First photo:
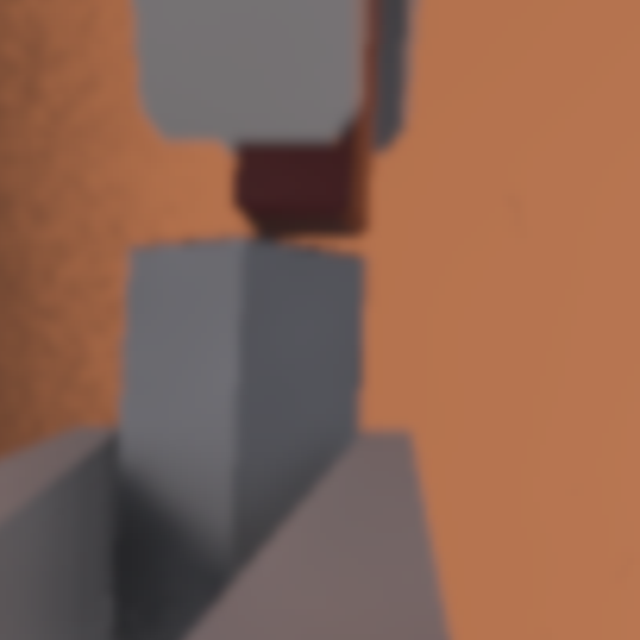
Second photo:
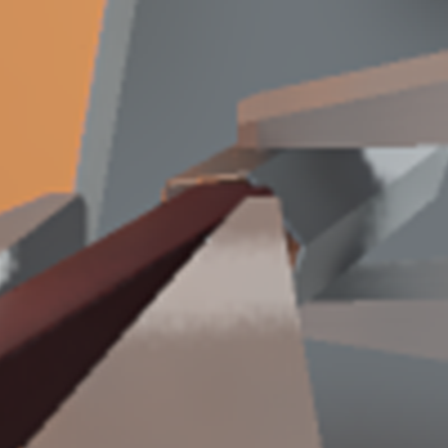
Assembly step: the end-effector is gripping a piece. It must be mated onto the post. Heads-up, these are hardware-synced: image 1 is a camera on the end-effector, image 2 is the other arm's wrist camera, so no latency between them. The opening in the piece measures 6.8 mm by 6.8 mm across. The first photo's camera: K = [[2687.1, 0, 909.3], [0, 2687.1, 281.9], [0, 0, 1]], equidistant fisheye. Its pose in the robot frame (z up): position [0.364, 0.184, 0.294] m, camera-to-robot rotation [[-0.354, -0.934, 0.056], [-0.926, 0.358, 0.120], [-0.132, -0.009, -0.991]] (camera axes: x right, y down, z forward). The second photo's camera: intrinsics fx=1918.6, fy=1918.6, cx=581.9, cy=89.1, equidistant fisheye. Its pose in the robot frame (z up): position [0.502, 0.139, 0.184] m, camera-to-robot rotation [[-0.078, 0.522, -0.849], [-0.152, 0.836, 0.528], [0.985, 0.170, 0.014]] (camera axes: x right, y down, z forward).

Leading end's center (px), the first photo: [250, 262]
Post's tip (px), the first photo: [301, 228]
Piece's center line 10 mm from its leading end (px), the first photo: [242, 448]
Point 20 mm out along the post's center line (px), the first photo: [286, 609]
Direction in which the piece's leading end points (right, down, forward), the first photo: [0.00, -0.98, 0.20]
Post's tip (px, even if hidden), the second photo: [238, 222]
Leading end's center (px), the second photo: [220, 254]
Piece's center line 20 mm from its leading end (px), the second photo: [308, 195]
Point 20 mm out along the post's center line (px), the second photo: [325, 166]
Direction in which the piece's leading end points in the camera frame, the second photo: [-0.21, 0.18, -0.96]
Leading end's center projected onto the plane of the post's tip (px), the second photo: [214, 259]
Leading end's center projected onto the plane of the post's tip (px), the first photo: [251, 237]

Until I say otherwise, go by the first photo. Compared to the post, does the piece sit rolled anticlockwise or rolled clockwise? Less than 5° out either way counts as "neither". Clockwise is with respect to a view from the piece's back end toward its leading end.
Anticlockwise

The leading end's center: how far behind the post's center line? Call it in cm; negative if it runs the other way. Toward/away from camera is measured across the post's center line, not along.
0.28

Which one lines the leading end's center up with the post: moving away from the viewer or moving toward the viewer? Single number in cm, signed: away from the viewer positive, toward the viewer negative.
-0.28

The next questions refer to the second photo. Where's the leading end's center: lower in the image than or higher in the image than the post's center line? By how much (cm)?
0.31 cm lower

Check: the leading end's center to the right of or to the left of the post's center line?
Left

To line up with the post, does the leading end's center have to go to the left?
No
